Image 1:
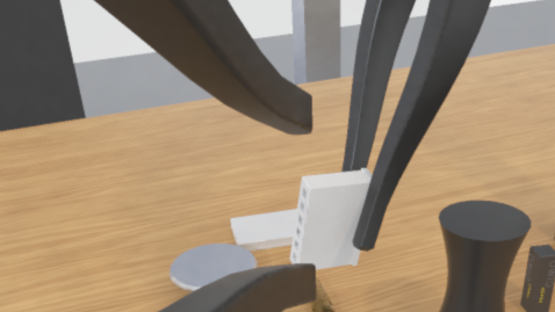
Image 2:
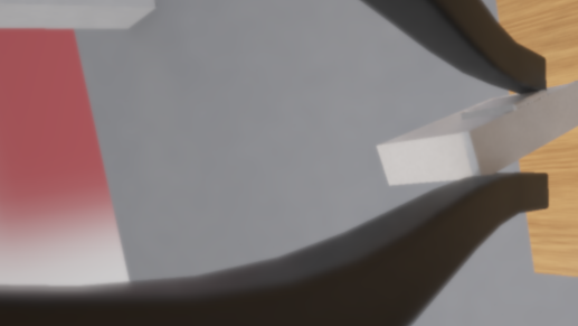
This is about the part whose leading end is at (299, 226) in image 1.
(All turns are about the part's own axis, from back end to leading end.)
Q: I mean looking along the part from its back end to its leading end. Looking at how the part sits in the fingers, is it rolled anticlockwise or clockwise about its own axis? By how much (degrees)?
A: anticlockwise, 19 degrees
